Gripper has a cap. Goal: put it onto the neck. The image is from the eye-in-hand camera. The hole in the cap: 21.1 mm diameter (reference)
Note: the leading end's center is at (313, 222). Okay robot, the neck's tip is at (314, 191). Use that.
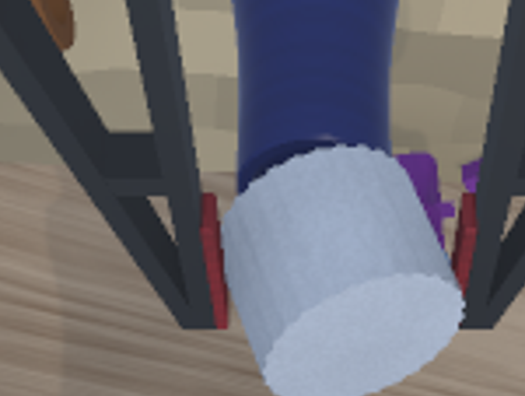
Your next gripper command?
Tilt the cap's tail end 19.5° left, pivoting on its leading end. Then push it straight on.
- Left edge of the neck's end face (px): (236, 191)
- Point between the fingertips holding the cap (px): (337, 312)
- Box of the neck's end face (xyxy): [236, 137, 391, 239]
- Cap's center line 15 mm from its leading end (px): (355, 320)
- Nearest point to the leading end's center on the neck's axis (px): (313, 221)
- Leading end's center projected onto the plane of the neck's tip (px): (314, 193)
